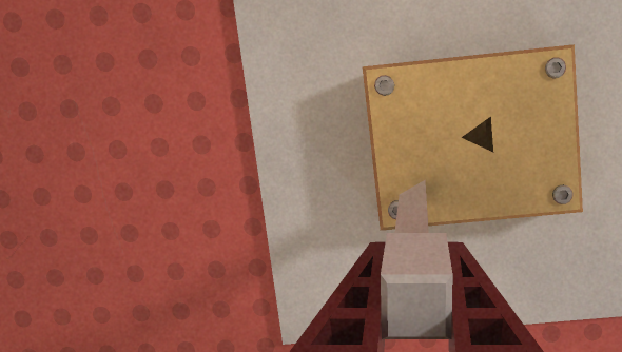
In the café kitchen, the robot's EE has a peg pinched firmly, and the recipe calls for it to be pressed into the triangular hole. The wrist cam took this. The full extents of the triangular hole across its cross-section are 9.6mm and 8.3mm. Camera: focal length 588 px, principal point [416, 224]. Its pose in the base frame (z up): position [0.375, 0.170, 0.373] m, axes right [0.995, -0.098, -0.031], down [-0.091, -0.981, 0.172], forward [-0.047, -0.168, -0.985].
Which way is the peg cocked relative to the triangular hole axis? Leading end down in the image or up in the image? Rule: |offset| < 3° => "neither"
Up

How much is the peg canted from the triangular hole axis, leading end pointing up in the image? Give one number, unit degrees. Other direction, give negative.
+7

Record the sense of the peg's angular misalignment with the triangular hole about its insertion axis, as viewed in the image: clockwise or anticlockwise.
clockwise

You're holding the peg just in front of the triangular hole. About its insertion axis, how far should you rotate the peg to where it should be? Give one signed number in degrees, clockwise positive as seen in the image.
-6°

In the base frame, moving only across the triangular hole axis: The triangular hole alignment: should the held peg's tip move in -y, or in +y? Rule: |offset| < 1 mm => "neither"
+y

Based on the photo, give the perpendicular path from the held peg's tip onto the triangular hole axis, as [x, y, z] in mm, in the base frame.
[18.5, 13.2, 0.0]

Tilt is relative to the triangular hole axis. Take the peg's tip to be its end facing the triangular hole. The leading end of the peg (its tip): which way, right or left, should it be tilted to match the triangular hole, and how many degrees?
Right, 2°

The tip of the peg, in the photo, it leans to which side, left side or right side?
left

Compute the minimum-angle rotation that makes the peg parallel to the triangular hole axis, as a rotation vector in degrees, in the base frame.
[-7, -1, 0]

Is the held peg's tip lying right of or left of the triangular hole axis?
Left

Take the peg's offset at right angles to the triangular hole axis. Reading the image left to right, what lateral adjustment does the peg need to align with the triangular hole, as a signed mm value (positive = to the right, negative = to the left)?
+17.1 mm

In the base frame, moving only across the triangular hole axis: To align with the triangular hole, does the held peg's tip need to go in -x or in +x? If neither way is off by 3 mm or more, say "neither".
+x

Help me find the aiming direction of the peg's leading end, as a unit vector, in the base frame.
[-0.02, 0.13, -0.99]

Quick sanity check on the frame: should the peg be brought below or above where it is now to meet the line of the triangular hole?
Above

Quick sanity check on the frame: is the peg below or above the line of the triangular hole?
Below
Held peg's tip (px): [416, 194]
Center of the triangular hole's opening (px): [481, 135]
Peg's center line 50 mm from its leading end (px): [416, 262]
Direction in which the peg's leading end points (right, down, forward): [0.00, -0.29, 0.96]
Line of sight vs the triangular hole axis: 5°

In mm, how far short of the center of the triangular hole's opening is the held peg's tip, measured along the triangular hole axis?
Hard to tell when looking along the axis: about 0 to 12 mm. A look from the side would settle it.
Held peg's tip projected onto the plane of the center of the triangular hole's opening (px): [417, 191]
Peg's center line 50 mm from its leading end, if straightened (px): [407, 228]
